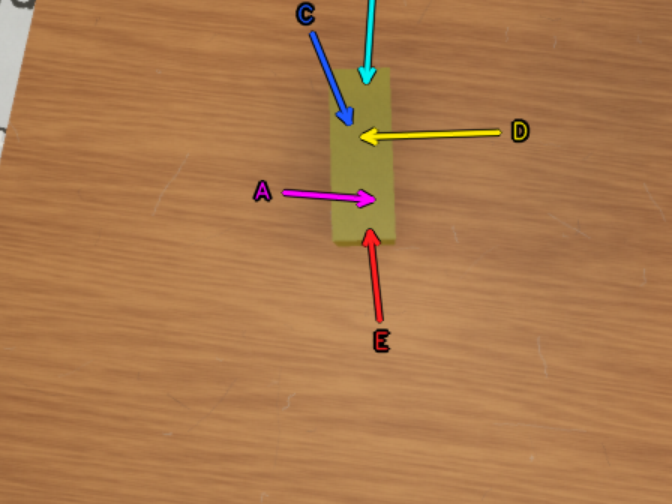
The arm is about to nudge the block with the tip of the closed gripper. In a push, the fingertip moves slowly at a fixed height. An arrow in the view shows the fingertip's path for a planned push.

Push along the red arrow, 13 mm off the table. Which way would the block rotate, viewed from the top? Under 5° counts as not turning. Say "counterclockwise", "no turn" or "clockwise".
no turn
